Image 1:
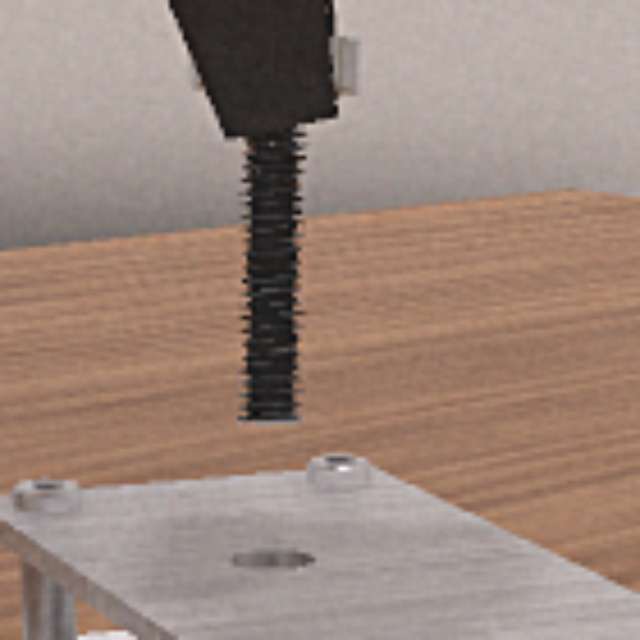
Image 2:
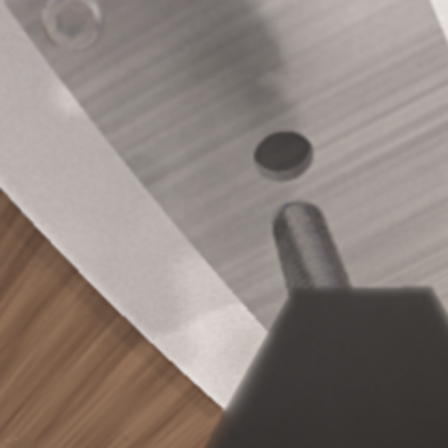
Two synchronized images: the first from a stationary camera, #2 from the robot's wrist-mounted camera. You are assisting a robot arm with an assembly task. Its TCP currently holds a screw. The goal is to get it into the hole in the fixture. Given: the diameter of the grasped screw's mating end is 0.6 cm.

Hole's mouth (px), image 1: [272, 559]
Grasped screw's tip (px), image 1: [270, 423]
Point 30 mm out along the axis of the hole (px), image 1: [272, 217]
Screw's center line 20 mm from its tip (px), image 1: [273, 190]
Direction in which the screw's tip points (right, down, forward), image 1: [-0.02, 1.00, 0.05]
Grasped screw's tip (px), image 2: [298, 222]
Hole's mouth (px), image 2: [283, 157]
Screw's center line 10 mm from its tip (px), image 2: [314, 273]
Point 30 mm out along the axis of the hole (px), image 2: [331, 341]
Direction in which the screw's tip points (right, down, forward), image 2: [-0.27, -0.43, 0.86]
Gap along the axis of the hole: 12 mm
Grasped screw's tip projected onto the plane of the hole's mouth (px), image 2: [282, 159]
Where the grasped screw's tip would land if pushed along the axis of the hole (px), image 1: [270, 560]
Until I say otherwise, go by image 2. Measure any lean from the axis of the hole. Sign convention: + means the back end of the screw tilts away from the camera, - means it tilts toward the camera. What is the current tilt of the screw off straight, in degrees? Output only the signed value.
-9
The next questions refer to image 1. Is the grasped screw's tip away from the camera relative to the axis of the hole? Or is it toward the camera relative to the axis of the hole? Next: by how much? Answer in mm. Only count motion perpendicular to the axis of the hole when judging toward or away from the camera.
0 mm
